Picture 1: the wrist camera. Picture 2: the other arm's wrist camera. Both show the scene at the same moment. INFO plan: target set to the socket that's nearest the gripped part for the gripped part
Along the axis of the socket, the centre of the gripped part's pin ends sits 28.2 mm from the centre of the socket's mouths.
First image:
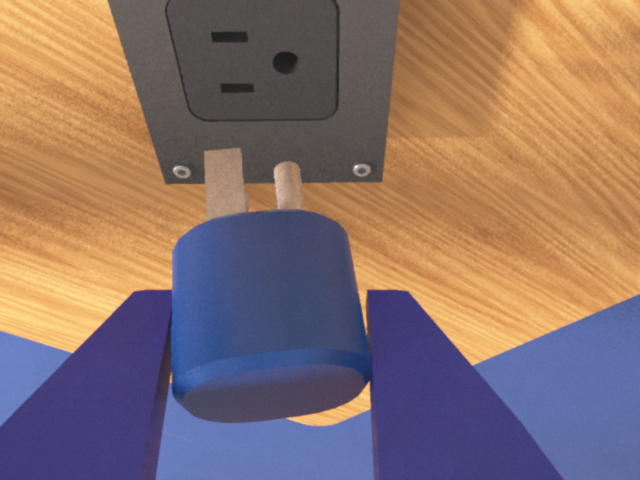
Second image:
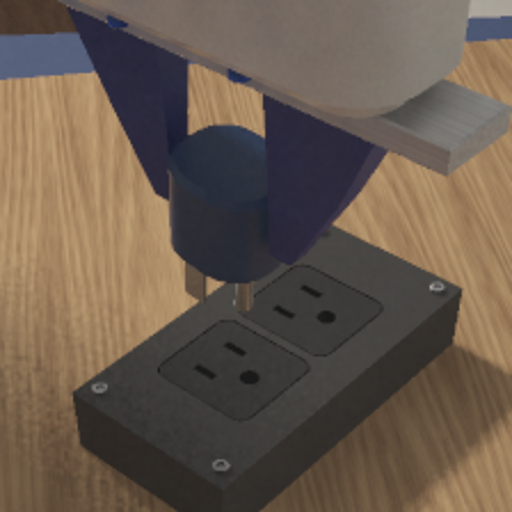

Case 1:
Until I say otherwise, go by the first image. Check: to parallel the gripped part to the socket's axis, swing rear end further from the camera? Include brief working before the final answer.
If it were straight, the gripped part would be seen about 46° from end-on
It's seen about 50° from end-on
Its rear end leans 50 - 46 = 4° further from the camera, so its leading end points nearer to the camera
Final answer: no

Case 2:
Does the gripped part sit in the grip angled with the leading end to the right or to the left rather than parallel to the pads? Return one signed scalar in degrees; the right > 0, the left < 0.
-7

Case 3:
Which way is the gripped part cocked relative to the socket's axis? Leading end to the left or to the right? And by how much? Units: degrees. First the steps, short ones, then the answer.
Leading end at [255, 171]
30 mm back along its center line: [268, 316]
If it were straight, that would be at [242, 310]
The difference has a component of 26.9 px to the right
At about 6.41 px/mm, that's 26.9 / 6.41 = 4.2 mm
Its rear end leans asin(4.2 / 30) = 8° that way, so its leading end points to the left
Final answer: left, 8°

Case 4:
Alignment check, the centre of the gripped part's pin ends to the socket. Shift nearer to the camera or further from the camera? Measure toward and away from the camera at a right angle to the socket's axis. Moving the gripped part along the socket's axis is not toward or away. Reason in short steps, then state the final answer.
The first image: leading end at [255, 171], socket at [258, 63]
The second image: leading end at [227, 294], socket at [233, 368]
Let g be the gap along the axis, d the offset away from the first image's camera, and s the offset to the right in the first image
s ≈ 1.4 mm
In the first image it looks 19.1 mm out along the axis: 0.59 g + 0.81 d - 0.01 s = 19.1
In the second image it looks 19.0 mm out along the axis: 0.75 g - 0.41 d - 0.52 s = 19.0
Solving: g = 28.0 mm, d = 3.2 mm
Final answer: nearer

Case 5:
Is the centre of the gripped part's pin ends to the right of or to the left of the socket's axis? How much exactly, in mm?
right, 1.4 mm

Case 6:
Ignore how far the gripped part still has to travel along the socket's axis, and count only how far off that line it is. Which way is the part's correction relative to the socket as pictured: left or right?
Left

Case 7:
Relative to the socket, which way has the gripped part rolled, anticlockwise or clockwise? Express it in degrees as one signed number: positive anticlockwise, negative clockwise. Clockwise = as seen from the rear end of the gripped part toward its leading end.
-1

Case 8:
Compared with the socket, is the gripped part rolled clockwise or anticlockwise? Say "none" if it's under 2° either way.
none
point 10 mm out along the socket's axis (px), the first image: [254, 94]
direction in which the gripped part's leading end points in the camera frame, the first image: [-0.13, -0.83, 0.54]
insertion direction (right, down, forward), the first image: [0.00, -0.79, 0.61]
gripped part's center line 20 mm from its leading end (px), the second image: [229, 237]
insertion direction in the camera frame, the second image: [0.02, 0.63, 0.77]
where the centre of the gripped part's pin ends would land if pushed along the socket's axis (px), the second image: [228, 375]
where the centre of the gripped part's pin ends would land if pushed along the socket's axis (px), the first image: [263, 76]
